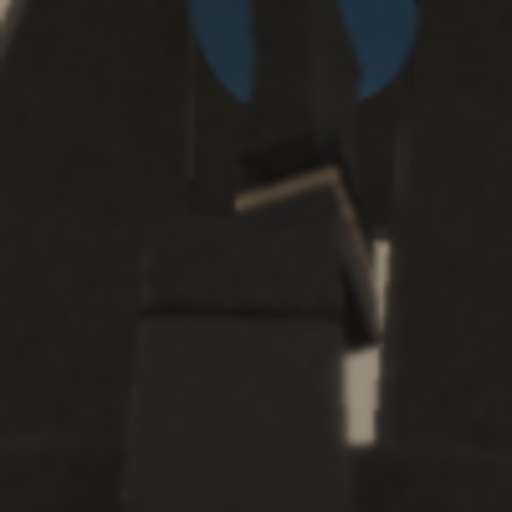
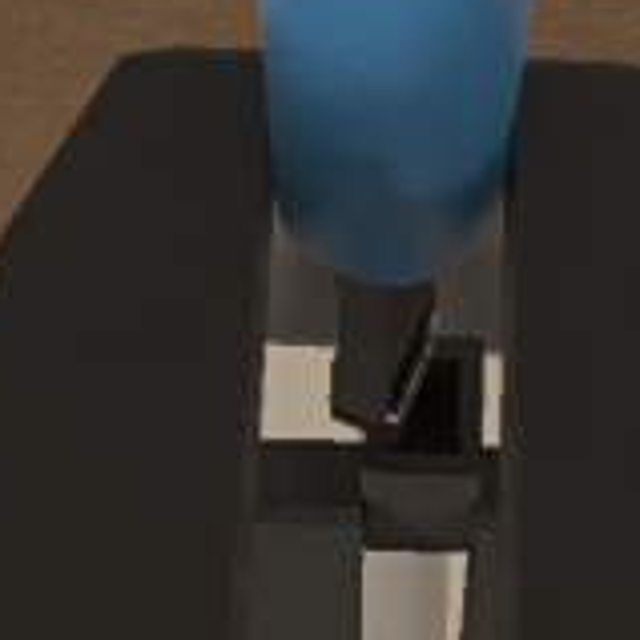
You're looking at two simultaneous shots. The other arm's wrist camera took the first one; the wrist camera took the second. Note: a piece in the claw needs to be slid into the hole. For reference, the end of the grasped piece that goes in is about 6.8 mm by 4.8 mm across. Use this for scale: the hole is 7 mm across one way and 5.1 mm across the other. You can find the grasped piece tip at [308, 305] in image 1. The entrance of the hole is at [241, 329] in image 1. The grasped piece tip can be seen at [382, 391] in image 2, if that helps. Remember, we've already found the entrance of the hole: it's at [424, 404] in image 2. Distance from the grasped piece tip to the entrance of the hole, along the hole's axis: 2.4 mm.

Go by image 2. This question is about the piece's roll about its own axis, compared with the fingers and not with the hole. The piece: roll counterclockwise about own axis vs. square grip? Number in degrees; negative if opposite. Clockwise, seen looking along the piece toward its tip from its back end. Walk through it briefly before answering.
Across its tip, its midline runs from [350, 378] to [414, 404]
Square in the fingers, that would run from [347, 390] to [416, 392]
So it's rolled about 21° clockwise
Answer: -21
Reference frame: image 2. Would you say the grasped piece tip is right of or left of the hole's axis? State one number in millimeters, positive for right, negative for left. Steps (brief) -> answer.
Tip at [382, 391], hole at [424, 404]
Gap along the axis ≈ 2.4 mm
Pushed straight in, it lands at [381, 402]
Its miss has a component of 42.9 px left
Scale that way ≈ 14.15 px/mm
Offset = 42.9 / 14.15 = 3.0 mm
Answer: -3.0
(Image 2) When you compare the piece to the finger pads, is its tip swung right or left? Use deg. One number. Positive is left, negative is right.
0
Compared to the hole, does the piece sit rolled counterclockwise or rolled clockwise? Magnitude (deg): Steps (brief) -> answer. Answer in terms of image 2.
Across its tip, its midline runs from [350, 378] to [414, 404]
Matched to the hole, that would run from [347, 390] to [416, 392]
So it's rolled about 21° clockwise
Answer: 21° clockwise
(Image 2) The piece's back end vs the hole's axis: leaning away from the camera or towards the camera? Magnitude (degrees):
4° away
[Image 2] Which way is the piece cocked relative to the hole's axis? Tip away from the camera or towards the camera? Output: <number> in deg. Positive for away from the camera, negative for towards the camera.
-4
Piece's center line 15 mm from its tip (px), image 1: [305, 148]
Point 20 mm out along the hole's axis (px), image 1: [246, 146]
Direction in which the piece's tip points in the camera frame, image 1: [-0.02, 0.64, -0.77]
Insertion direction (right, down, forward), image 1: [-0.02, 0.58, -0.81]
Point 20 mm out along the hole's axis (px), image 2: [433, 304]
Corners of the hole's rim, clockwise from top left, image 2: [390, 355], [461, 358], [459, 453], [387, 450]
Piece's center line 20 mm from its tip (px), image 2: [386, 266]
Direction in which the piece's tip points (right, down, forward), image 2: [0.01, 0.44, 0.90]
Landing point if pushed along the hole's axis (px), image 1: [309, 330]
